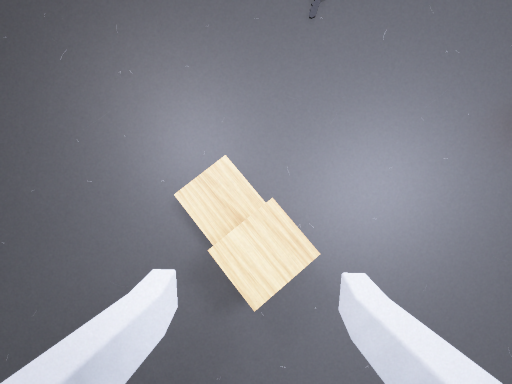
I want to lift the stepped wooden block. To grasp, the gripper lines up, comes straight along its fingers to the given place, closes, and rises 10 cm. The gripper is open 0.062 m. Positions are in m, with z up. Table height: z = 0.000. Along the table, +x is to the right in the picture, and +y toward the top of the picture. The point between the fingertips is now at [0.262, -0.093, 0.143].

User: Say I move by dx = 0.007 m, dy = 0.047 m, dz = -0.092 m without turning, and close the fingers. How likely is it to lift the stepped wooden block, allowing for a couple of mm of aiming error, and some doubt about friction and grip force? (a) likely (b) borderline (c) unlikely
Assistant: c

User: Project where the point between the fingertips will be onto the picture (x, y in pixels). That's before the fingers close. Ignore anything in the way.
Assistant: [268, 205]

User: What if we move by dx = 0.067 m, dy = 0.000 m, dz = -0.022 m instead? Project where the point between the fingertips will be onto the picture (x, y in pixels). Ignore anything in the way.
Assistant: [405, 284]

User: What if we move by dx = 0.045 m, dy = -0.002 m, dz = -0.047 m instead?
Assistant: [341, 283]

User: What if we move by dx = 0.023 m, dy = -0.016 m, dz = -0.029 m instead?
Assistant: [307, 317]

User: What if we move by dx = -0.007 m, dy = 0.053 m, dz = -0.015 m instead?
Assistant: [242, 168]
